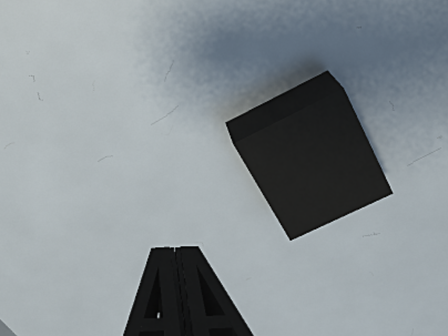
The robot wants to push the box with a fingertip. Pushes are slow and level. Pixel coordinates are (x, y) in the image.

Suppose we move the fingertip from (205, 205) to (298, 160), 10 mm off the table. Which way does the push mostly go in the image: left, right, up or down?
right

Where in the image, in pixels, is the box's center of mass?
(308, 157)

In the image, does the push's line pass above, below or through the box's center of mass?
Through it

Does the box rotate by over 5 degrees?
No
